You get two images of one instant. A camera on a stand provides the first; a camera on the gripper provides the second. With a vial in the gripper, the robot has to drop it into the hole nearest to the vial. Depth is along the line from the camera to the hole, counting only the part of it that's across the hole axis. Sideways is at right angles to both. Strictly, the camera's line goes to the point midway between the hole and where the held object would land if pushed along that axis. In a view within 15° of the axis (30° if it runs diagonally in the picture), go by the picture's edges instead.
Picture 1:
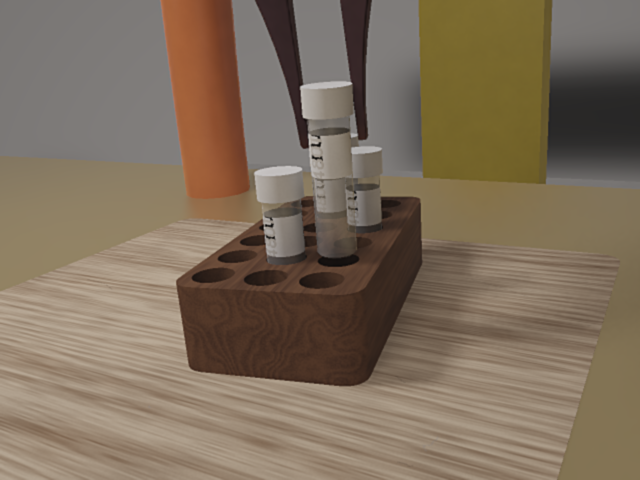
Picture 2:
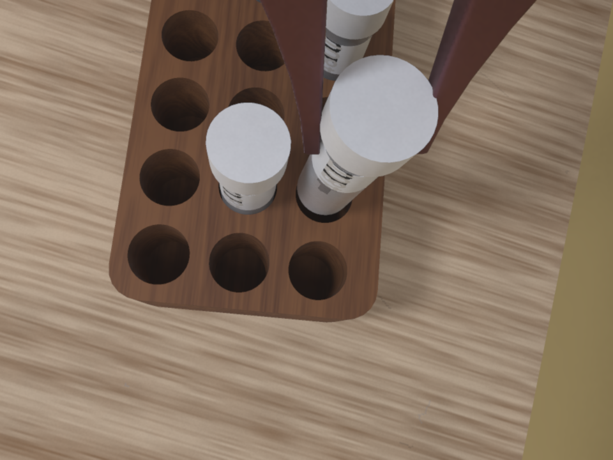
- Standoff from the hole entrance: 3.8 mm
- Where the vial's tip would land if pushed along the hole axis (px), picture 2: [322, 191]
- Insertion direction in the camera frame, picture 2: [-0.11, 0.19, 0.98]
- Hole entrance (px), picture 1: [338, 259]
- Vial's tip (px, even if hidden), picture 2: [324, 188]
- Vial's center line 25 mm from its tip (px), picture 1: [334, 204]
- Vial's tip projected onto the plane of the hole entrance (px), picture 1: [337, 259]
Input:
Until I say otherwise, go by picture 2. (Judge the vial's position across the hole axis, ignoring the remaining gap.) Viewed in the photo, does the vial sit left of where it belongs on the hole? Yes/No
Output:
Yes
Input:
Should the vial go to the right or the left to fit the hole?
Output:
It should go to the right.
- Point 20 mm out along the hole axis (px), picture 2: [332, 179]
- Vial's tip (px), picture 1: [337, 251]
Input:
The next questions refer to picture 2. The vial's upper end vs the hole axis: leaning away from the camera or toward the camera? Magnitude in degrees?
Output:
Toward, 3°
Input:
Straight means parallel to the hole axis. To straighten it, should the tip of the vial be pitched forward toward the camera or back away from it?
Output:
The tip should be pitched forward toward the camera.
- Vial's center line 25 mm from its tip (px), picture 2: [336, 171]
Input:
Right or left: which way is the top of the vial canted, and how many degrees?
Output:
Right, 2 degrees
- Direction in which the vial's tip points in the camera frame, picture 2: [-0.12, 0.13, 0.98]
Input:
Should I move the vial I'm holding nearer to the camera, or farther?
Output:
I should move it nearer.
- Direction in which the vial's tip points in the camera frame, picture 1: [0.07, 0.93, 0.35]
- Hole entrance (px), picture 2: [324, 194]
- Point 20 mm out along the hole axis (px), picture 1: [335, 221]
